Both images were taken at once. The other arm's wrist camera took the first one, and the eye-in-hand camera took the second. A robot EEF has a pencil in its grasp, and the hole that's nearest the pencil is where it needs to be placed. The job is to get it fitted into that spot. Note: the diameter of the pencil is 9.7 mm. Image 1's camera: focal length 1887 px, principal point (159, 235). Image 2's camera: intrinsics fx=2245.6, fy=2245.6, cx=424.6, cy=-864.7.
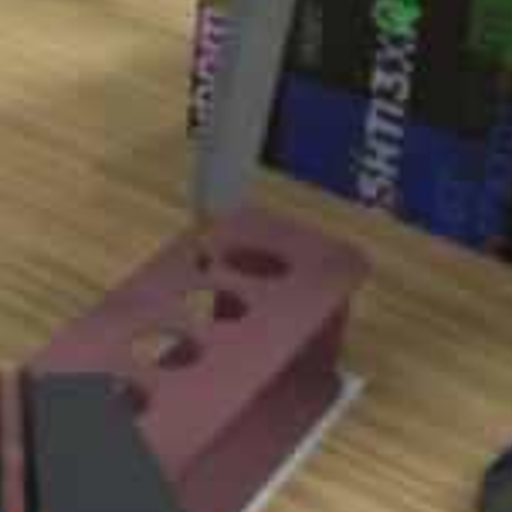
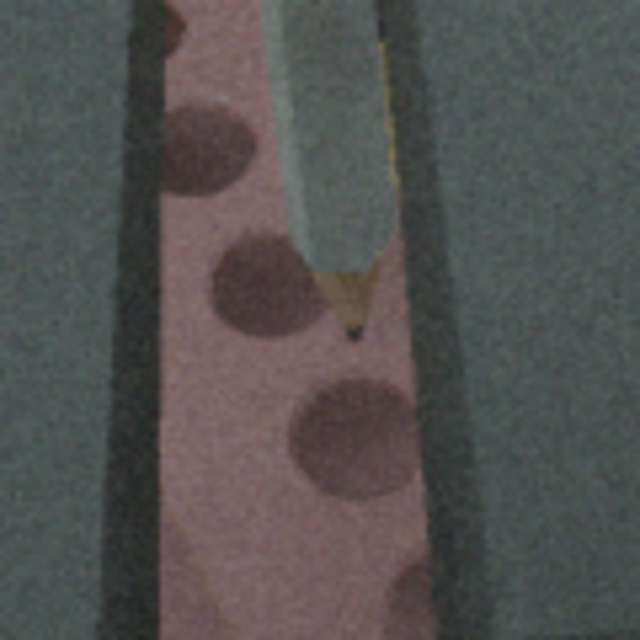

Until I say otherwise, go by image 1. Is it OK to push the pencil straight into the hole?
Not yet. Tilt the pencil's tail end 3° to the left and 3° further from the camera, pivoting on its leading end. Move the pencil 3 mm to the right and 3 mm further from the camera. Then slide it straight in.
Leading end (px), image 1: (201, 271)
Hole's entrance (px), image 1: (212, 300)
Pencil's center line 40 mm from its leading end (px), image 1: (249, 58)
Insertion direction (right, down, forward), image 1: [-0.14, 0.87, 0.47]
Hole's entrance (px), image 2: (360, 432)
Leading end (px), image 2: (355, 340)
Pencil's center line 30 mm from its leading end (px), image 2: (327, 99)
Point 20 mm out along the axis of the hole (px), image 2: (357, 277)
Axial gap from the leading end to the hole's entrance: 7 mm
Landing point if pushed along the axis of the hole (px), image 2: (356, 392)
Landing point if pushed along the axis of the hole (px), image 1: (195, 306)
